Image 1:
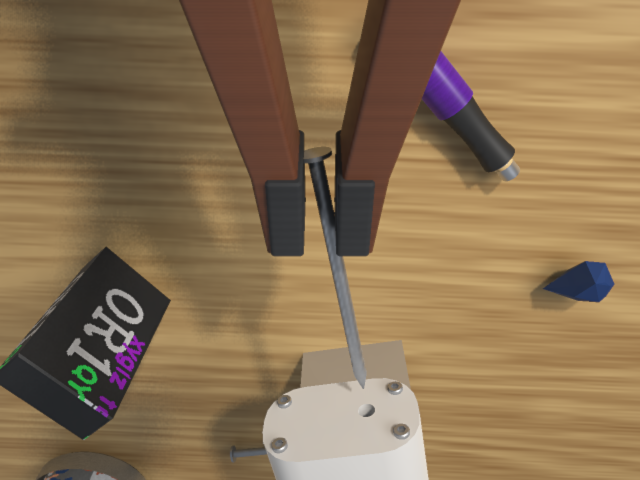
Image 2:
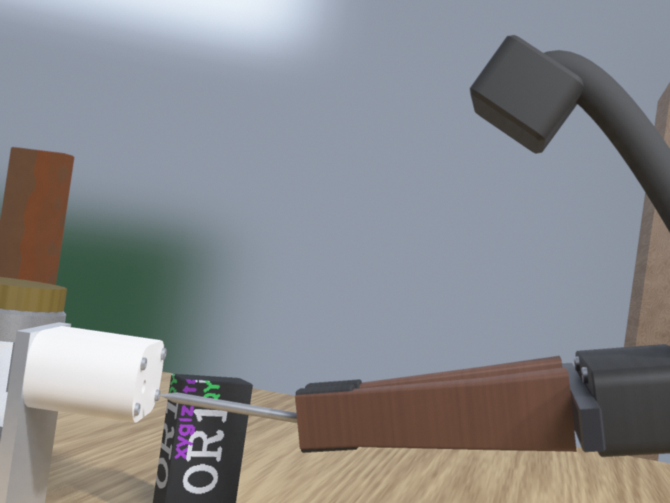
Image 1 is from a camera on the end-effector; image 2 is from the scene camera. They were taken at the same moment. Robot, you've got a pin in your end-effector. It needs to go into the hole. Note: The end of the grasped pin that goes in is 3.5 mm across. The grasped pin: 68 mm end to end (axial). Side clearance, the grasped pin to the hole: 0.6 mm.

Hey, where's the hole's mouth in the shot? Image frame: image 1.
(366, 410)
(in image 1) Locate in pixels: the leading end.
(363, 388)
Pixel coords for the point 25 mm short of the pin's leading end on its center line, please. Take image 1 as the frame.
(347, 314)
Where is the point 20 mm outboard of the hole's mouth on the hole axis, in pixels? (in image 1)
(355, 355)
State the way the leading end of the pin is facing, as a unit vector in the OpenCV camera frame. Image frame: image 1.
[0.19, 0.88, 0.44]
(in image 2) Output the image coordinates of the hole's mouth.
(143, 386)
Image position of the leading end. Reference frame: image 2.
(160, 395)
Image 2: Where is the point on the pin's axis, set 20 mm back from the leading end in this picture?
(217, 404)
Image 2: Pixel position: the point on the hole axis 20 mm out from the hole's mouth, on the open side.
(200, 394)
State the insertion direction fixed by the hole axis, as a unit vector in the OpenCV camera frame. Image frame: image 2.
[-0.99, -0.14, 0.01]
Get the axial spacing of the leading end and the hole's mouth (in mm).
6.3 mm
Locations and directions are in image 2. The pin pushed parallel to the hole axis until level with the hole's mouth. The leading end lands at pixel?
(142, 392)
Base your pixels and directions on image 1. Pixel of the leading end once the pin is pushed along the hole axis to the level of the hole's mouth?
(366, 404)
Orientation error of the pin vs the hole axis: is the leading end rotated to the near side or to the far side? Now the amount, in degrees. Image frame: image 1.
near side, 1 deg
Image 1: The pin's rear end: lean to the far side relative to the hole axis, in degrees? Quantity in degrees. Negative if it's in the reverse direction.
1
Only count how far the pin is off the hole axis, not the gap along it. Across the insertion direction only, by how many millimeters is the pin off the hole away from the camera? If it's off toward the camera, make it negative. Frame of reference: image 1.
+2.1 mm
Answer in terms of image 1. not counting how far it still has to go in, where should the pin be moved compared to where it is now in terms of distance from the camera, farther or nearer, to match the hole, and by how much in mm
nearer, 2.1 mm
